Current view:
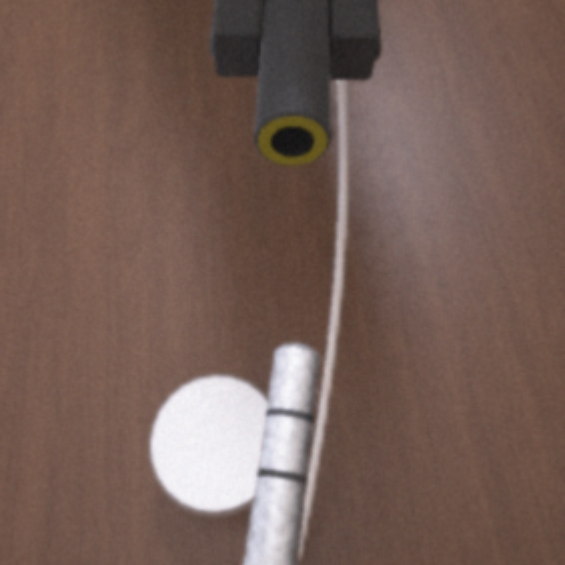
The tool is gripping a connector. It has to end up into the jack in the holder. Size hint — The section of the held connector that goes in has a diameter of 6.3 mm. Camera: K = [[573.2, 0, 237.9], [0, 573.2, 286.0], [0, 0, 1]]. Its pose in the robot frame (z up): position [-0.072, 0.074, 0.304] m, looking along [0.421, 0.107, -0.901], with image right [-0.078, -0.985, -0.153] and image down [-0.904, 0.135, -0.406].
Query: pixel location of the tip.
(298, 349)

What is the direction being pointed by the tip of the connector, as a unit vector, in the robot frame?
[0.97, -0.24, -0.02]

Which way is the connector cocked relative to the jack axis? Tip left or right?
Right

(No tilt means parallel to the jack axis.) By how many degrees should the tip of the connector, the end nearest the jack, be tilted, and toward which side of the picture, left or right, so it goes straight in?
6° to the left

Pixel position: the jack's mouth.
(292, 141)

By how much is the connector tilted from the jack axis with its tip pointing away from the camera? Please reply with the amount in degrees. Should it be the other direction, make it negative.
-5

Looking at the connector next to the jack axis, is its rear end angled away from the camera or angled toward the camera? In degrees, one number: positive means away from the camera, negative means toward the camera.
5

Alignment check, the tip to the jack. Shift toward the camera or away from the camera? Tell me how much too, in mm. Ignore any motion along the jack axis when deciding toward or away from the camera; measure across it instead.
Toward, 7 mm

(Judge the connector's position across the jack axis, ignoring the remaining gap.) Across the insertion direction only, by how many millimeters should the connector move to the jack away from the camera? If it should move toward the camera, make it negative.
-7 mm

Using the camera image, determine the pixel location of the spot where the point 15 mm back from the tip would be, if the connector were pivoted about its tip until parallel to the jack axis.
(297, 460)

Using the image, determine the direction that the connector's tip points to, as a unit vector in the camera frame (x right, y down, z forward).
[0.16, -0.90, 0.40]

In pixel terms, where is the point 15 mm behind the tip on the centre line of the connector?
(284, 461)

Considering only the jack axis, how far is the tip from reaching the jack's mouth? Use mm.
32 mm

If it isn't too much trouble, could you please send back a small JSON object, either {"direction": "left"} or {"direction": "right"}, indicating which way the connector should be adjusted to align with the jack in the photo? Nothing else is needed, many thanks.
{"direction": "left"}

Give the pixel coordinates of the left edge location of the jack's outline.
(270, 142)

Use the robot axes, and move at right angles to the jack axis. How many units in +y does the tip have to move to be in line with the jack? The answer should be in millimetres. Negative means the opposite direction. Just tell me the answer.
1

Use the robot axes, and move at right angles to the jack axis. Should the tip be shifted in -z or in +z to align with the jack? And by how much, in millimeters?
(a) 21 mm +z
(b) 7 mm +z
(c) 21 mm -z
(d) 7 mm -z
b

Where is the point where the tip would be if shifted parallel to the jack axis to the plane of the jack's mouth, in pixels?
(301, 171)
